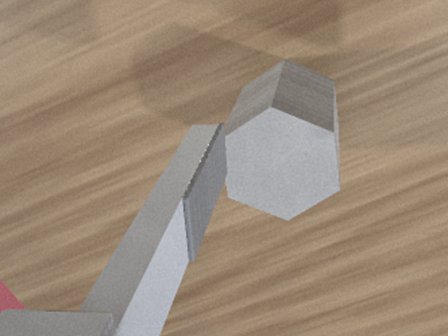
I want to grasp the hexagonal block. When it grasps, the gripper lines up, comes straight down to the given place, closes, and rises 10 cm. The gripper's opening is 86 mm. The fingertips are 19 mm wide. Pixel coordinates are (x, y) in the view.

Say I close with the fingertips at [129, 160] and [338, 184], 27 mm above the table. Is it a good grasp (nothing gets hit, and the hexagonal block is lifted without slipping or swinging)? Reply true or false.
false
